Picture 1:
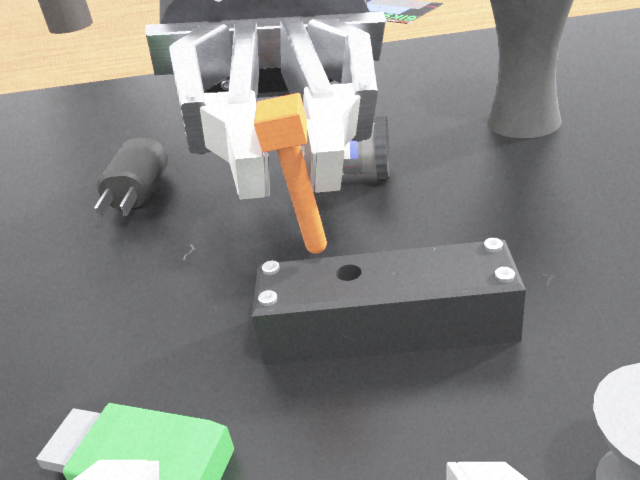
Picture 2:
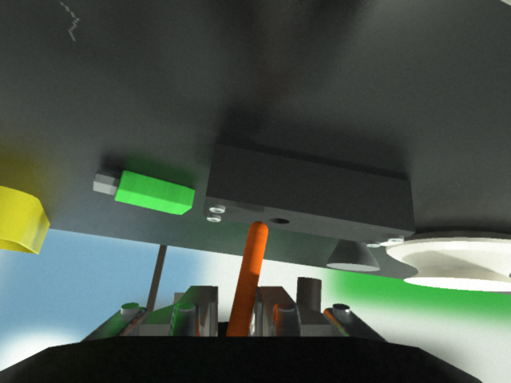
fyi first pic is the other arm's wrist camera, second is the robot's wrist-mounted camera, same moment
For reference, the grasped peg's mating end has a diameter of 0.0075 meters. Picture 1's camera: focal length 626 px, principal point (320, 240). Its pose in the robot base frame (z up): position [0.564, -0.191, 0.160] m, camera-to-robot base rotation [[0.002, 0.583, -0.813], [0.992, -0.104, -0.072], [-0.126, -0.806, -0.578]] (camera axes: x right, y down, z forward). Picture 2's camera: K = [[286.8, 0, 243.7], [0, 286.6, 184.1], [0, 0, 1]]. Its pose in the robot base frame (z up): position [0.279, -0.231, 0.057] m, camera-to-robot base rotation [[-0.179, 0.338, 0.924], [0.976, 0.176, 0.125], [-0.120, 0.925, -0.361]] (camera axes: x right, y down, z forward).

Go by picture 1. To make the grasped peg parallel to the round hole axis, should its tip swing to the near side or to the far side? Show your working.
Tip at (318, 250)
50 mm back along its center line: (282, 127)
If it were straight, that would be at (297, 121)
The difference has a component of 3.3 px to the near side
At about 1.39 px/mm, that's 3.3 / 1.39 = 2.4 mm
Its tail end leans asin(2.4 / 50) = 3° that way, so its tip points to the far side
=> Near side

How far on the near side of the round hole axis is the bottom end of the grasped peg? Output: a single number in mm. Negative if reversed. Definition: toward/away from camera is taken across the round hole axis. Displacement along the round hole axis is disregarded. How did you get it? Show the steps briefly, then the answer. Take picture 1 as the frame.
Picture 1: tip at (318, 250), round hole at (348, 272)
Picture 2: tip at (260, 221), round hole at (279, 221)
Let g be the gap along the axis, d the offset away from picture 1's camera, and s the offset to the right in picture 1
s ≈ -9.5 mm
In picture 1 it looks 9.0 mm out along the axis: 0.78 g + 0.62 d + 0.02 s = 9.0
In picture 2 it looks 0.9 mm out along the axis: 0.97 g - 0.25 d + 0.05 s = 0.9
Solving: g = 4.0 mm, d = 9.8 mm
=> -9.8

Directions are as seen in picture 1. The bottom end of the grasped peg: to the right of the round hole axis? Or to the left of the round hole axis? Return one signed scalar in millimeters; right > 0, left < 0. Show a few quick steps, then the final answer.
Tip at (318, 250), round hole at (348, 272)
Gap along the axis ≈ 4.0 mm
Pushed straight in, it lands at (319, 259)
Its miss has a component of 27.1 px left
Scale that way ≈ 2.85 px/mm
Offset = 27.1 / 2.85 = 9.5 mm
=> -9.5
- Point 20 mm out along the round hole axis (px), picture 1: (342, 225)
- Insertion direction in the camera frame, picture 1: [0.13, 0.81, 0.58]
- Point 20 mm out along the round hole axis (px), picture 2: (275, 268)
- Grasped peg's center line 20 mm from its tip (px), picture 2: (249, 273)
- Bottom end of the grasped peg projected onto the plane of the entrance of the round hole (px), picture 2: (261, 212)

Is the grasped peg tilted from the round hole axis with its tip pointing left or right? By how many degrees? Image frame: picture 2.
Right, 6°

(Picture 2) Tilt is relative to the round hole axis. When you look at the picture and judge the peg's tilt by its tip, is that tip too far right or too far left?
The tip is too far right.

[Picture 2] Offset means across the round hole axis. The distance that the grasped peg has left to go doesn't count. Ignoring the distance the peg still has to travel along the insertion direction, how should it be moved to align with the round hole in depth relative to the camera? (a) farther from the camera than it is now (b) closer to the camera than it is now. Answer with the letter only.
a

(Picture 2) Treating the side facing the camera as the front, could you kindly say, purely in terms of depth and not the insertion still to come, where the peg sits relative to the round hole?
In front of it
